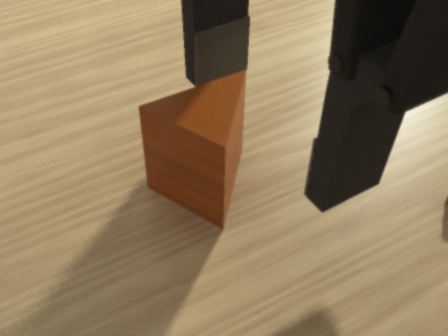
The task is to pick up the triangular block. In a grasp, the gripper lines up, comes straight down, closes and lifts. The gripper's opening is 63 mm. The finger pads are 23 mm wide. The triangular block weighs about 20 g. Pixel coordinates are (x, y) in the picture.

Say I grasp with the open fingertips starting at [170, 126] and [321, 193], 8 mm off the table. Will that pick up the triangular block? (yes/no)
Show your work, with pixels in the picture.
Way in: clear.
The fingers overlap it by 29 mm from their tips.
Width at the pads: 19 mm
Once gripped, the pads press on it about 25° from head-on.
Weight: about 20 g
Center of mass: [204, 149], 12 mm horizontally from the middle of where it's gripped
The pads can hold that.
Answer: yes
